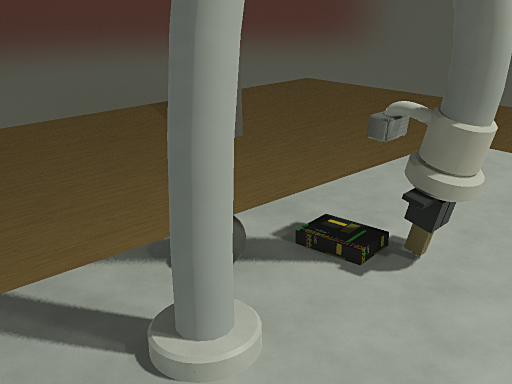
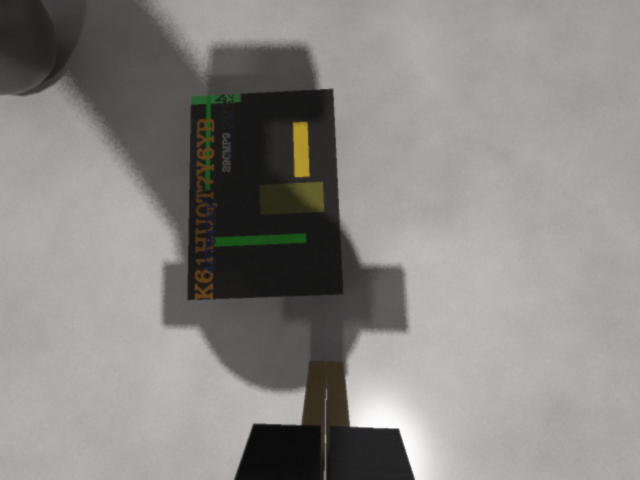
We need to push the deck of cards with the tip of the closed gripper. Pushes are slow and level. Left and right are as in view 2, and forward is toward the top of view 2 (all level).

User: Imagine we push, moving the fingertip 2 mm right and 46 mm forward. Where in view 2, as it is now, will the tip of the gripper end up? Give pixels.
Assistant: [330, 262]

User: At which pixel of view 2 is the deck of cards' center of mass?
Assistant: [267, 196]

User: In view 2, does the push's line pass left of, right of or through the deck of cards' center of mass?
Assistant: Right of it

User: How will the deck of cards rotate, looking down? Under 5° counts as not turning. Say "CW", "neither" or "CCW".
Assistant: CCW

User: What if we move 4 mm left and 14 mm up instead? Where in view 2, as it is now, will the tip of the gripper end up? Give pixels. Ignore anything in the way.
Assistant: [313, 398]

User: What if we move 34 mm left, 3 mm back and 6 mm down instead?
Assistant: [244, 383]
